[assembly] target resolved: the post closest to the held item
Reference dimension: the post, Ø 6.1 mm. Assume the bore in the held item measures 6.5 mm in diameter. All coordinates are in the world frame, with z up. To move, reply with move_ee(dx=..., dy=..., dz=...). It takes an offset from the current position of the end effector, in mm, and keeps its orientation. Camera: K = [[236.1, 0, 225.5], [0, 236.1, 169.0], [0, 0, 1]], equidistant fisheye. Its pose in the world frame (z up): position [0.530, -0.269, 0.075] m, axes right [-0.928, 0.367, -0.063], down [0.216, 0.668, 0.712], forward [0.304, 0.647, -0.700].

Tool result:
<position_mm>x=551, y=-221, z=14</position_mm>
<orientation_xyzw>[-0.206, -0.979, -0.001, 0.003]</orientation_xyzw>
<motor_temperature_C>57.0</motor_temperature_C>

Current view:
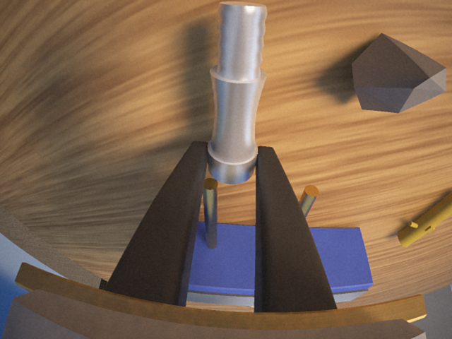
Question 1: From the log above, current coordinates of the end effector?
x=551, y=-221, z=14
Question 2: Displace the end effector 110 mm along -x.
move_ee(dx=-110, dy=0, dz=0)
